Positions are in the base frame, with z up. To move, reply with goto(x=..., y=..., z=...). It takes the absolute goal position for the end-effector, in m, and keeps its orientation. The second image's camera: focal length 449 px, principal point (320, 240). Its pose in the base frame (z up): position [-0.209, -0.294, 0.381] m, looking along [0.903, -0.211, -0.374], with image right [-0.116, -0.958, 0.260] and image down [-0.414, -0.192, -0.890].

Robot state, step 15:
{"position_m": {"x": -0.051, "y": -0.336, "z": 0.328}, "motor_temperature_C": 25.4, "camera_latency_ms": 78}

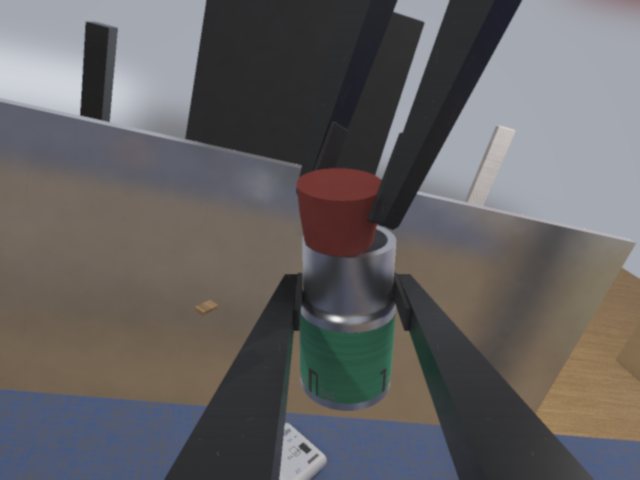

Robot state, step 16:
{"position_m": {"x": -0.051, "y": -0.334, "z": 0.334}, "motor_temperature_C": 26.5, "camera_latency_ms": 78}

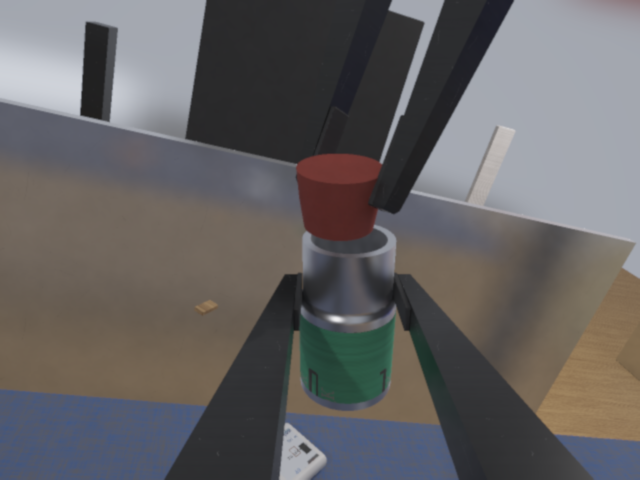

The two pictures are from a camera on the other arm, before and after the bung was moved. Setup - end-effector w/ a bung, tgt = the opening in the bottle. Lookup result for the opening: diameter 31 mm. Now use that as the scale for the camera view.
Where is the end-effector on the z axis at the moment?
0.334 m
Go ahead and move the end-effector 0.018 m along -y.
goto(x=-0.051, y=-0.352, z=0.334)
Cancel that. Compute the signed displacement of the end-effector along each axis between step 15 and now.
{"x": 0.000, "y": 0.002, "z": 0.006}
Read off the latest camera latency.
78 ms
